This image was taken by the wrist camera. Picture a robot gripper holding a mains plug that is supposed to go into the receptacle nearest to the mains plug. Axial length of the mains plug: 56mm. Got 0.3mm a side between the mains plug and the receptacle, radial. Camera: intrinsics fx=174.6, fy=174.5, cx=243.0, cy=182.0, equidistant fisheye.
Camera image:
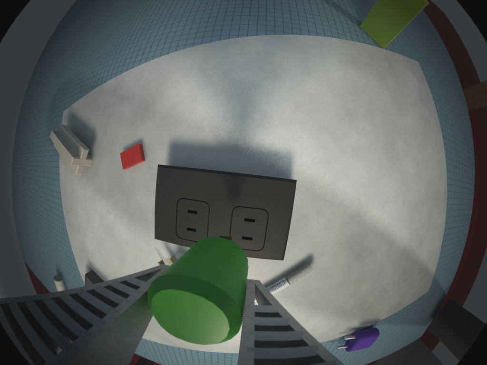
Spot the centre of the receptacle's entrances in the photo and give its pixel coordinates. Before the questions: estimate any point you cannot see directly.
(248, 229)
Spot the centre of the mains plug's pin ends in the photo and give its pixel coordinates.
(225, 248)
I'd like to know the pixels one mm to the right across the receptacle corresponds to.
1.5
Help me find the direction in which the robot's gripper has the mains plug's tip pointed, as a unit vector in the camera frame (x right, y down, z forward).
[0.07, 0.03, 1.00]
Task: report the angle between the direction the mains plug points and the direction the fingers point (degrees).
10°
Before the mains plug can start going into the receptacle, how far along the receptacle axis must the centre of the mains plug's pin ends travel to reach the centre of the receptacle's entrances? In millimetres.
25 mm
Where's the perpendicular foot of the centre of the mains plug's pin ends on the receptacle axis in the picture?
(246, 243)
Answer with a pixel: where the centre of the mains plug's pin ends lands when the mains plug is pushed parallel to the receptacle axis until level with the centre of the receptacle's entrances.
(231, 233)
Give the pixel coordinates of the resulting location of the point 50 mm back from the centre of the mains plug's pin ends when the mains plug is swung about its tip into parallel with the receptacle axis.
(197, 315)
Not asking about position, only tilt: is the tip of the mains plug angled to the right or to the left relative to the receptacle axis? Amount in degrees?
Right, 1°
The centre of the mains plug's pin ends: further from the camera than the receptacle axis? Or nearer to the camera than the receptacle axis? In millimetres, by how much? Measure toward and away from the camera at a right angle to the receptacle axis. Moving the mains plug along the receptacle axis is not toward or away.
Further, 6 mm
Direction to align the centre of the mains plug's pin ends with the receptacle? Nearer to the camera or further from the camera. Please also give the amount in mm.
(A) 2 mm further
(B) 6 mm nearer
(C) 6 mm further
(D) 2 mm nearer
B
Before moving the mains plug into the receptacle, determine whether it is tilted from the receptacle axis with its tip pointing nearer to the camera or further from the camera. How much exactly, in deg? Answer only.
Further, 3°
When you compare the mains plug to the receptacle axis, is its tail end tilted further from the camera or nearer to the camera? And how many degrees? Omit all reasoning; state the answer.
Nearer, 3°
